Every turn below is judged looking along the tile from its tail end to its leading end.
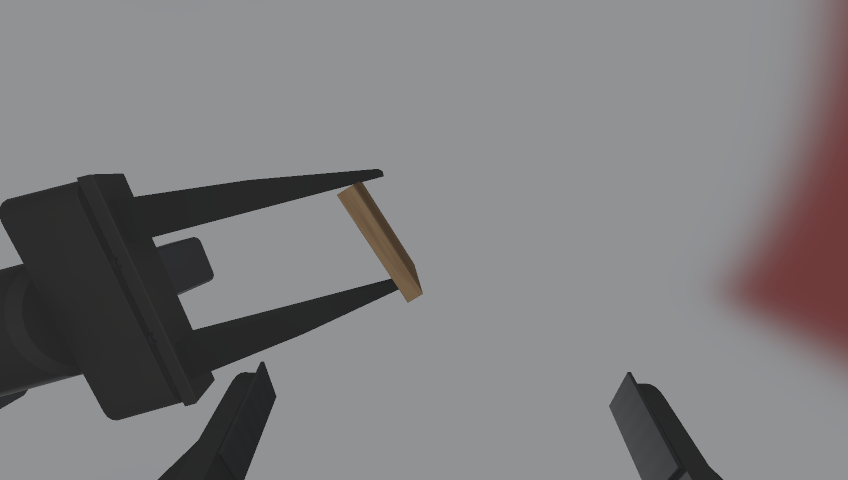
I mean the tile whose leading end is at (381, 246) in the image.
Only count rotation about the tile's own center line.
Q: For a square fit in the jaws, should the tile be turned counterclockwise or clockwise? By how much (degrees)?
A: counterclockwise, 17 deg

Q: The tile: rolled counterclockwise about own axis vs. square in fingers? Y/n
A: no
